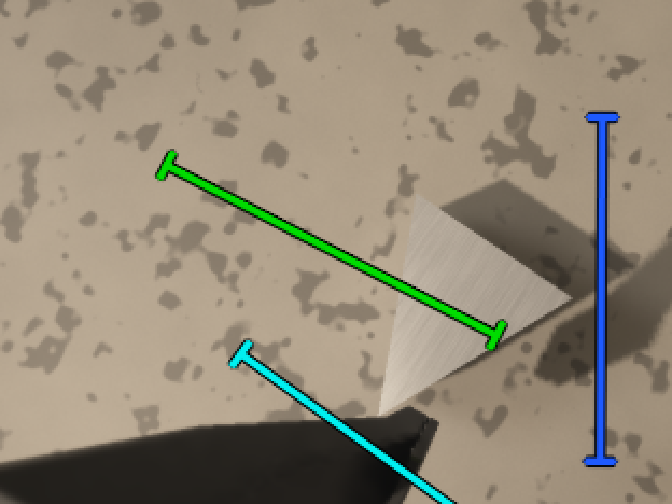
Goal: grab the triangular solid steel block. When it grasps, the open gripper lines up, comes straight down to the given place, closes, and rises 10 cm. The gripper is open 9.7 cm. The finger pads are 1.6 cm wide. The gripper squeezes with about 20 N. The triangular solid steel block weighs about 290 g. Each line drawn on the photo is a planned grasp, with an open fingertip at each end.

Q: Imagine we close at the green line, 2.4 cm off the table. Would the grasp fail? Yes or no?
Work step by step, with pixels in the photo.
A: Open fingertips: (166, 165) and (496, 335)
Way in: a finger hits the triangular solid steel block at (518, 313).
Answer: Yes
